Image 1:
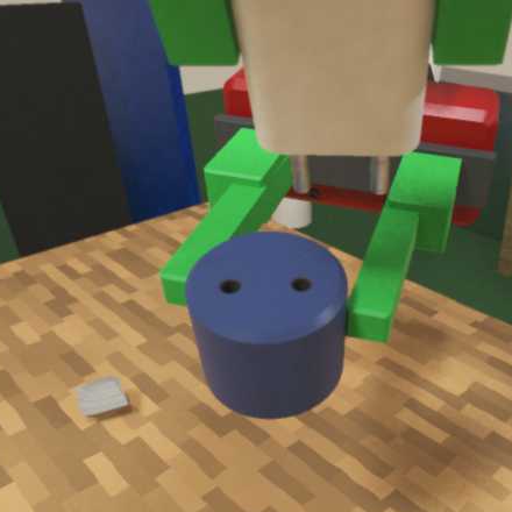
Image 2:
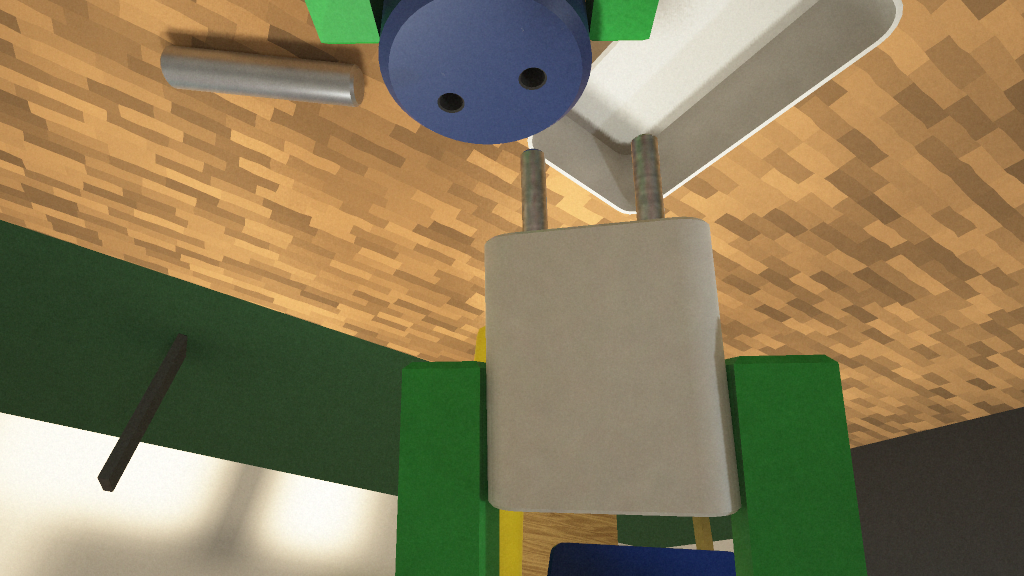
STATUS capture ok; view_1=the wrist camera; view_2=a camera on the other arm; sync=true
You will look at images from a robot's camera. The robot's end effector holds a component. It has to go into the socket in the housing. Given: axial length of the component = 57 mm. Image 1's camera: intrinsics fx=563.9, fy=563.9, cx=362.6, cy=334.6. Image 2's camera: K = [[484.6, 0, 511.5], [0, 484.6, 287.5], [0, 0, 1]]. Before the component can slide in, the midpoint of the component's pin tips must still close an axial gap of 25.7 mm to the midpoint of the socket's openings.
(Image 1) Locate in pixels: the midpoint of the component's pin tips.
(340, 189)
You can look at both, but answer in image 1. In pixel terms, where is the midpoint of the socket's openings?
(266, 284)
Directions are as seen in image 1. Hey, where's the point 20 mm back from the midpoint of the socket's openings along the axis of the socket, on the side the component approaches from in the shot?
(260, 225)
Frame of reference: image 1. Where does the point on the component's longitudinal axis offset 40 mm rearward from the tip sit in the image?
(335, 32)
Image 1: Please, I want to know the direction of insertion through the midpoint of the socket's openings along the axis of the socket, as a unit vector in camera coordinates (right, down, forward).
[-0.06, 0.66, 0.75]
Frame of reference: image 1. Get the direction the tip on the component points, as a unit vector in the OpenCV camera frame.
[-0.01, 0.51, 0.86]
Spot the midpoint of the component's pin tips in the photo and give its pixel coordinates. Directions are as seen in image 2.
(586, 146)
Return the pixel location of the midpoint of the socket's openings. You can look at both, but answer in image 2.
(490, 91)
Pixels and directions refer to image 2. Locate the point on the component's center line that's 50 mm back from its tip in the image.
(605, 450)
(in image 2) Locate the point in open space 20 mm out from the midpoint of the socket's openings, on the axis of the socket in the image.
(491, 167)
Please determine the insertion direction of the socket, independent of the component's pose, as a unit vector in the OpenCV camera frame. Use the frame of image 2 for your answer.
[-0.03, -0.92, 0.40]
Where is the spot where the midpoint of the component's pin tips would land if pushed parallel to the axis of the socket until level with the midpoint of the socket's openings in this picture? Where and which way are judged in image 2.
(574, 39)
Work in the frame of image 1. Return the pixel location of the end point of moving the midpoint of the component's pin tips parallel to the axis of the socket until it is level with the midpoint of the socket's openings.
(338, 267)
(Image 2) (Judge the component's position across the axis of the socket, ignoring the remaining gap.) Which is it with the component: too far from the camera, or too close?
Too close to the camera, 11.2 mm.
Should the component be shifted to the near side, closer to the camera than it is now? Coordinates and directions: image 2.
No
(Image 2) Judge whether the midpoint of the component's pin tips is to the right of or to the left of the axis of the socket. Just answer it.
right
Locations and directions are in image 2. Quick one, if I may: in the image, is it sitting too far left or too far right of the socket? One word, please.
right
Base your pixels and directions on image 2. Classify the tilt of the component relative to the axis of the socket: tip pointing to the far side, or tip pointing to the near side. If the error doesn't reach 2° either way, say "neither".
near side
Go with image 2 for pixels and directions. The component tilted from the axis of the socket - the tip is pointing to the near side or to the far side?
near side
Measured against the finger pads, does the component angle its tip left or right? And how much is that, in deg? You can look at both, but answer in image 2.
left, 1°
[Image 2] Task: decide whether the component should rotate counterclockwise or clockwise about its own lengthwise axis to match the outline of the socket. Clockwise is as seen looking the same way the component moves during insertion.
counterclockwise
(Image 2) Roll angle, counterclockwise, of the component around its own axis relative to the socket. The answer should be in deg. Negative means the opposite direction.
-6
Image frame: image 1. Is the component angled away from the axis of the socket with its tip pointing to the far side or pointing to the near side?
far side
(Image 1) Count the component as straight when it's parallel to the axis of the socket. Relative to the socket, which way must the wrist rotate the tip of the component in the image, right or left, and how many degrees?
Left, 4 degrees
